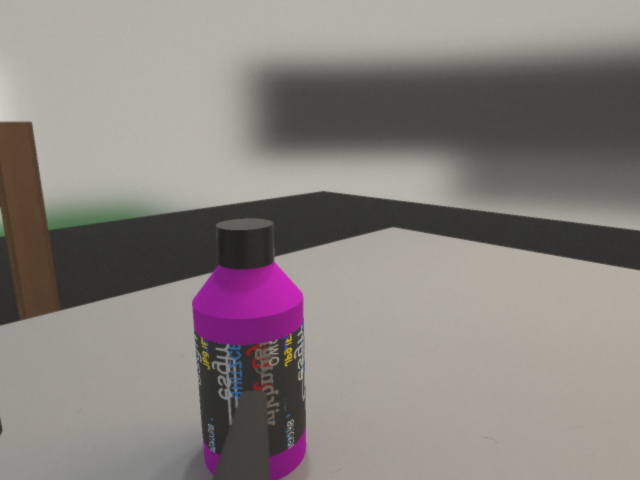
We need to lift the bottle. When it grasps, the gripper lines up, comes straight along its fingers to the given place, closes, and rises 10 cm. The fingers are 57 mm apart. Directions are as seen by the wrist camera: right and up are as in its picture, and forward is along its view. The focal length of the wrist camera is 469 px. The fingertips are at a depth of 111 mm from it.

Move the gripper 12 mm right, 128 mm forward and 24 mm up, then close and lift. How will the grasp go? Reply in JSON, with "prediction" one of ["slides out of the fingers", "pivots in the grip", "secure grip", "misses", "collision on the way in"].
{"prediction": "secure grip"}

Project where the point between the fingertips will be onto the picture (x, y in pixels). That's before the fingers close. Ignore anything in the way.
[252, 272]

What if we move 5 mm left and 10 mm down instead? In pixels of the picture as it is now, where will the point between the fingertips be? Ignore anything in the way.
[99, 455]

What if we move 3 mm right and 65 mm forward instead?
[203, 348]

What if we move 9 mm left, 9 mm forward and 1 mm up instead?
[101, 396]
